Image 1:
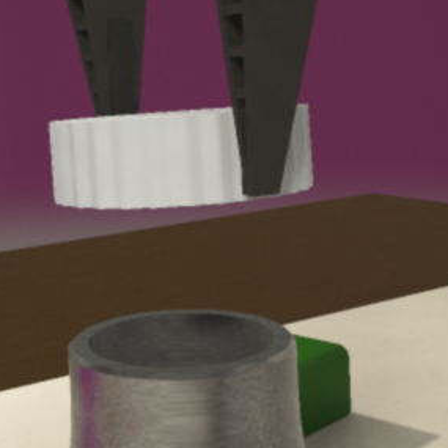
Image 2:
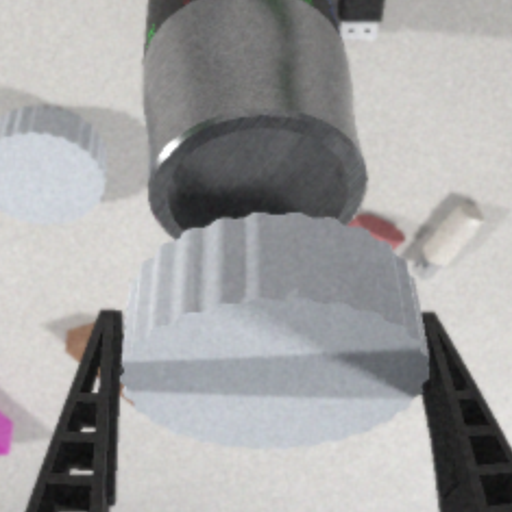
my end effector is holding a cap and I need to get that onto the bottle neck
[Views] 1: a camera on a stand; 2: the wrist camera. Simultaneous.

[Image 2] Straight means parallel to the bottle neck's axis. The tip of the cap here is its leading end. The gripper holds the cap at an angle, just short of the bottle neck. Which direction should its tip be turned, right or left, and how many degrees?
Left, 3 degrees
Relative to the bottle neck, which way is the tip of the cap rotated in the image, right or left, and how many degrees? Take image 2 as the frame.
Right, 3 degrees
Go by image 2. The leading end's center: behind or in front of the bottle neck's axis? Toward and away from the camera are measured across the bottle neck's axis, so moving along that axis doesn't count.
in front
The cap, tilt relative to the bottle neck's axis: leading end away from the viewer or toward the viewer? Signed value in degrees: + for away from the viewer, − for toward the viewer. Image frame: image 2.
1
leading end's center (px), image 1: [182, 192]
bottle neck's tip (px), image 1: [181, 338]
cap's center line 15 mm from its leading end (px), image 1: [178, 124]
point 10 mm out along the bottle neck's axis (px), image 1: [178, 293]
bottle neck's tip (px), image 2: [258, 197]
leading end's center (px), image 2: [272, 310]
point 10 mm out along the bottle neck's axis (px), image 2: [262, 230]
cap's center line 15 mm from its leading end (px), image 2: [274, 376]
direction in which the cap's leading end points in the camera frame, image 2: [0.03, -0.78, 0.62]
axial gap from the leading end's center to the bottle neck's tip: 32.5 mm
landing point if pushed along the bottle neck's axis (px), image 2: [260, 190]
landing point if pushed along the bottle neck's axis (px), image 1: [189, 336]
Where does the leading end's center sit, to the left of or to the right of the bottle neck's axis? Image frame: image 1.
right
